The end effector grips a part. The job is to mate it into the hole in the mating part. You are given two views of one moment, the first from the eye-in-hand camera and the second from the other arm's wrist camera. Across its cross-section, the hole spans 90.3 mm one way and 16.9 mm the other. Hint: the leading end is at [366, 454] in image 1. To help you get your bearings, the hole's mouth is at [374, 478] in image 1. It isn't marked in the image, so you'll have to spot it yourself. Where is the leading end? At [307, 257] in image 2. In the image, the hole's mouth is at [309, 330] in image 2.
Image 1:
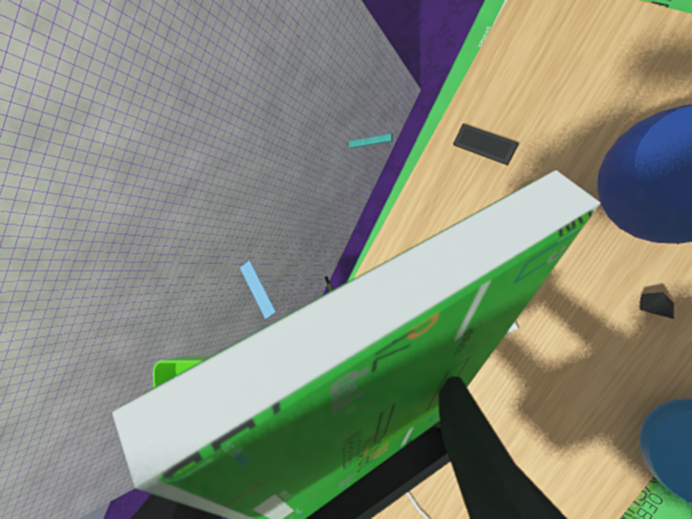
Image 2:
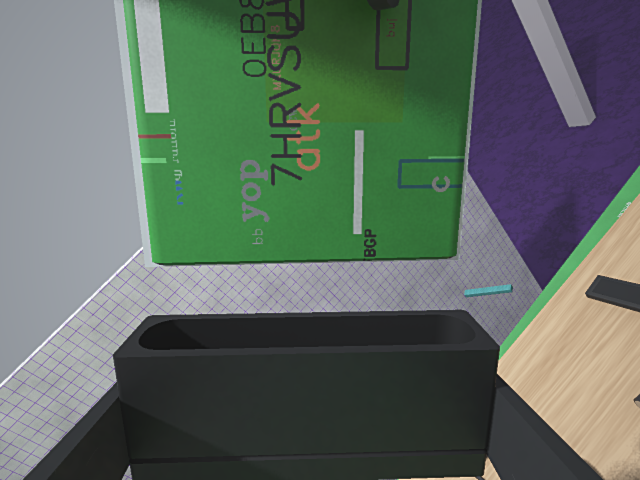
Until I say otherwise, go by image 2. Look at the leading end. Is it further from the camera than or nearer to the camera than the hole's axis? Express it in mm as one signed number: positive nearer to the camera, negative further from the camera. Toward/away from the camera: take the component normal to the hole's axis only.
-7.9
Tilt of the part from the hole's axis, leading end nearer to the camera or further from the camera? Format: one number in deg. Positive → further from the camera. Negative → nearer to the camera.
-1
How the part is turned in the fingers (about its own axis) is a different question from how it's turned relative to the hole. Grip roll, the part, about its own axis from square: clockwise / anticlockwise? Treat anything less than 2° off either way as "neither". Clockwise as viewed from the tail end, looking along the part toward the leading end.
Anticlockwise
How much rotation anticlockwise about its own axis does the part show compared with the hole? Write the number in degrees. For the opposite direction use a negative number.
2
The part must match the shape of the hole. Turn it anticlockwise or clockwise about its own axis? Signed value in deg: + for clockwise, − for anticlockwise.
2
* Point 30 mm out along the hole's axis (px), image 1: [379, 467]
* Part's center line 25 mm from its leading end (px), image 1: [369, 440]
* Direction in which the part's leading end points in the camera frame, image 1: [0.00, 0.58, 0.81]
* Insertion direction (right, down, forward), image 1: [-0.01, 0.57, 0.82]
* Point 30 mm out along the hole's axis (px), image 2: [307, 223]
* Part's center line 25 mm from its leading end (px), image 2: [306, 167]
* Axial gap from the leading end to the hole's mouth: 18.5 mm
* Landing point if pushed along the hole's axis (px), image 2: [308, 317]
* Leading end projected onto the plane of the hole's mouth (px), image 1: [364, 461]
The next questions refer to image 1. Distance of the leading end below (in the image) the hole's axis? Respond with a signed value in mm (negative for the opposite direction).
-6.6
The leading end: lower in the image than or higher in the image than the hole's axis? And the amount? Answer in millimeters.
6.6 mm higher
